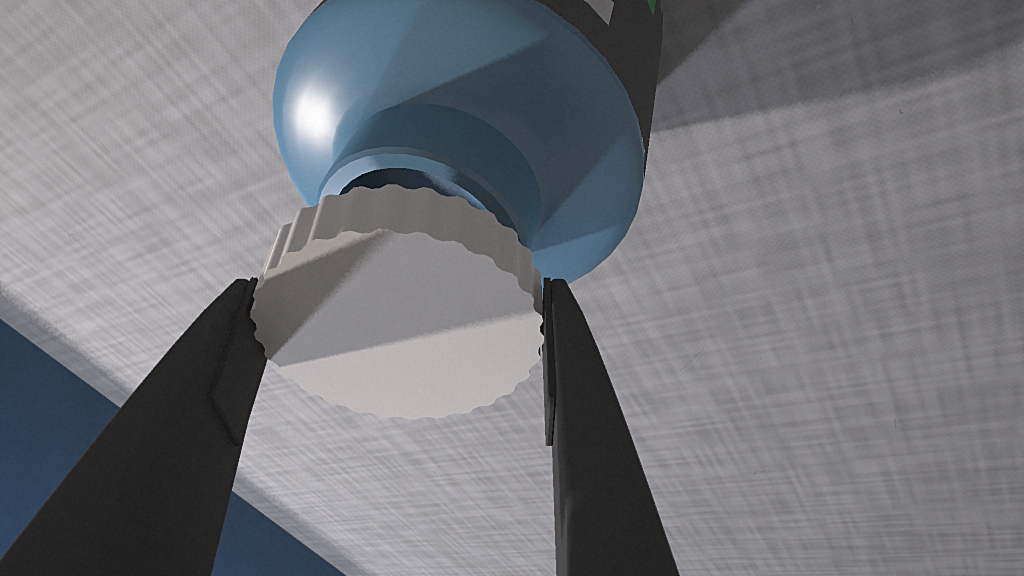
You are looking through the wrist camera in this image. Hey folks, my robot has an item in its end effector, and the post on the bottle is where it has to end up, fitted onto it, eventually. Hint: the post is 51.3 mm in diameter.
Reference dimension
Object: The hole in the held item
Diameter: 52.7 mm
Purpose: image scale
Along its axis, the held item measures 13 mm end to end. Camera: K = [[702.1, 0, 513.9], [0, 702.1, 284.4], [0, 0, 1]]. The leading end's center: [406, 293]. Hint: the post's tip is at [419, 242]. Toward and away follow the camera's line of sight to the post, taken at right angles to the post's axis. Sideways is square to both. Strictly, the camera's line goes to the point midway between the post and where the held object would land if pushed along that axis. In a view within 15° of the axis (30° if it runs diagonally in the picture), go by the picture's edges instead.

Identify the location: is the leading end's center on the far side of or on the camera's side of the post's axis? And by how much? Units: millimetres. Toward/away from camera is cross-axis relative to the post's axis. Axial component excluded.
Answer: camera's side, 1.5 mm
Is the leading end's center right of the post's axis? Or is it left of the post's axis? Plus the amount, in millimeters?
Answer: right, 2.1 mm
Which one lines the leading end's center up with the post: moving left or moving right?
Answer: left
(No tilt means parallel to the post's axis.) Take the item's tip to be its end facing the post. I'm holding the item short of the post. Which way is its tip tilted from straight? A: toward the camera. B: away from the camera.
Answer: B
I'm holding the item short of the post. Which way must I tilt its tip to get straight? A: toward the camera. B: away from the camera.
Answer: A
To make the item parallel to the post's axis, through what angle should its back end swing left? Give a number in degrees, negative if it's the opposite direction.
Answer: 11
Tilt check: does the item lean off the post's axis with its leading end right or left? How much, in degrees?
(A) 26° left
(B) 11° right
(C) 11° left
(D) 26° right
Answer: C
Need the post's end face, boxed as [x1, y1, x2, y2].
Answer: [318, 154, 522, 314]
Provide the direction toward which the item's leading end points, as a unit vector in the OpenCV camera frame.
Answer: [0.00, -0.71, 0.70]
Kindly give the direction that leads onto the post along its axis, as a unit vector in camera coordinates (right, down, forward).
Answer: [0.20, -0.70, 0.68]
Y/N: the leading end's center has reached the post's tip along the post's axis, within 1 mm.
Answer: no
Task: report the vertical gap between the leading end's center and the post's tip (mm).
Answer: 16.9 mm
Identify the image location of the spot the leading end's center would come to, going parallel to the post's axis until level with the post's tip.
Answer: [429, 242]
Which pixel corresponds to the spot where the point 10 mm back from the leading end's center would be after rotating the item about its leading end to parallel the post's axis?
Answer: [391, 327]
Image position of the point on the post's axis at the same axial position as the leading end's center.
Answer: [395, 293]
